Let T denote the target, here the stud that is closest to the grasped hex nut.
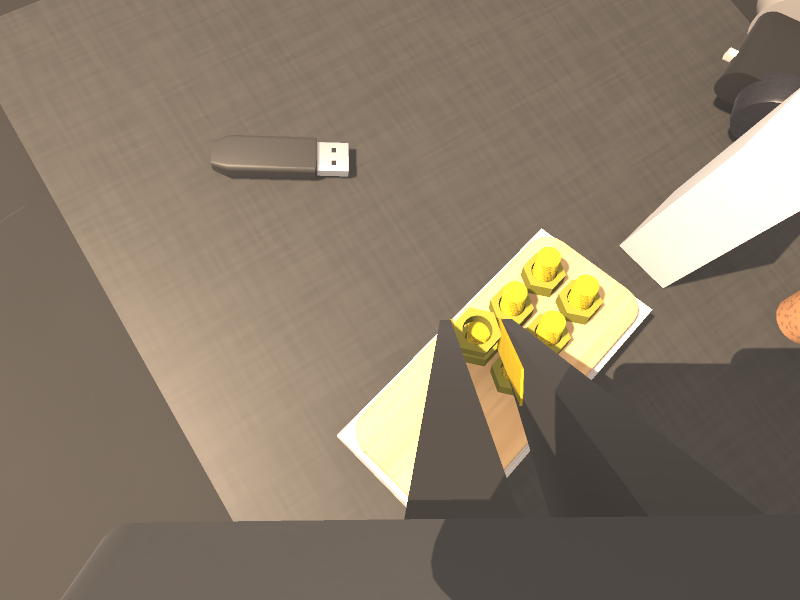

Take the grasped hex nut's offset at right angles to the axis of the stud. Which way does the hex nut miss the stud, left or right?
left
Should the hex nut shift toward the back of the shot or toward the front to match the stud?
Toward the back
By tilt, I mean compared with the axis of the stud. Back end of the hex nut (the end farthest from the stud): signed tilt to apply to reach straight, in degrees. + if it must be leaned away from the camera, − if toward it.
8°
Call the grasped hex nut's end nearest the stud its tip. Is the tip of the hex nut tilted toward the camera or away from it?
away
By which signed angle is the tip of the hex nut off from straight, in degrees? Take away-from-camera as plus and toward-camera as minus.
+8°
